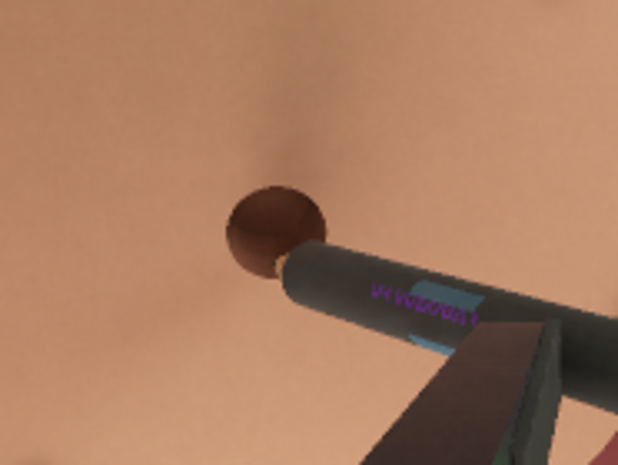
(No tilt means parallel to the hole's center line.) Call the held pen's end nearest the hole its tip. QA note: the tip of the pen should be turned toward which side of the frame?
Right
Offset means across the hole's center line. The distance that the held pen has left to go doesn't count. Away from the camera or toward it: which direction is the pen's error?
Away from the camera.
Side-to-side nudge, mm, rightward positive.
1.5 mm
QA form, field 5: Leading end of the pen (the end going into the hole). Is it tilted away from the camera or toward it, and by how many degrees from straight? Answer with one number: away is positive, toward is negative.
3°
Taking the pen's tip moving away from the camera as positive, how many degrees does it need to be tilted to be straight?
-3°
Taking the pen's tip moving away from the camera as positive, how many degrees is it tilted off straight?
3°
